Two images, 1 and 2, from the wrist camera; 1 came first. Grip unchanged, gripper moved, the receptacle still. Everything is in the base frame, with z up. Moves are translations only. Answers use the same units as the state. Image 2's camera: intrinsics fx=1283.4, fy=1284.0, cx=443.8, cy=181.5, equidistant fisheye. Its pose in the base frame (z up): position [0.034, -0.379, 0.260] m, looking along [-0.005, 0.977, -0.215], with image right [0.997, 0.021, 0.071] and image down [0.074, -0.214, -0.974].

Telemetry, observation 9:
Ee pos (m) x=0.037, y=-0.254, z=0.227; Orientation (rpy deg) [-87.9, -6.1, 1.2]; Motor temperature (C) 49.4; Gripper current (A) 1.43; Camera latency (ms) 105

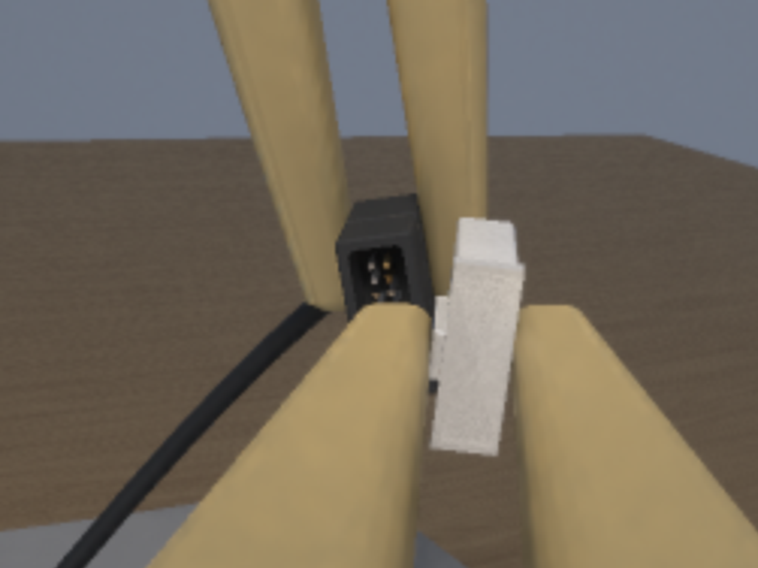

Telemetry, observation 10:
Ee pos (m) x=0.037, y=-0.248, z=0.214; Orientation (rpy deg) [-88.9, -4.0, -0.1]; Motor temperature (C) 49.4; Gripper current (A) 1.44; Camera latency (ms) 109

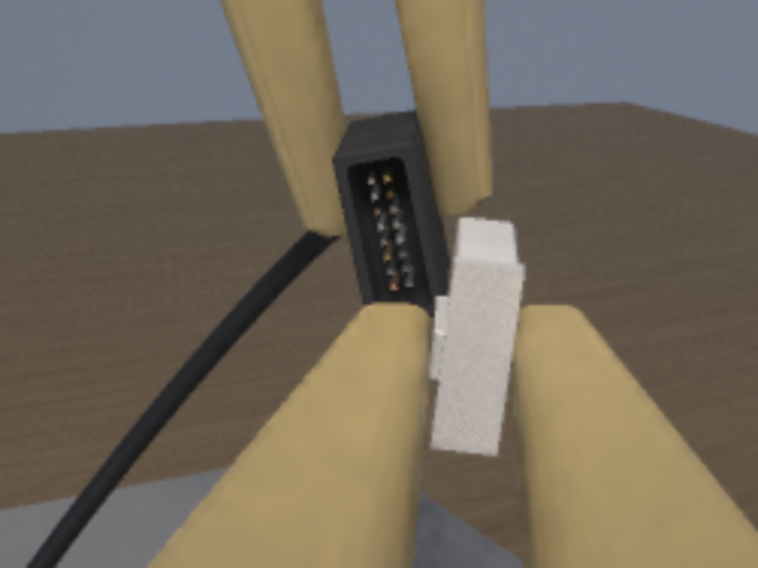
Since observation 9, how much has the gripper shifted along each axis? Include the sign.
x=0.000, y=0.006, z=-0.013

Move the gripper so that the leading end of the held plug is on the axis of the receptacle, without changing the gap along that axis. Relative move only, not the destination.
x=-0.011, y=0.000, z=0.003

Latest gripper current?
1.44 A
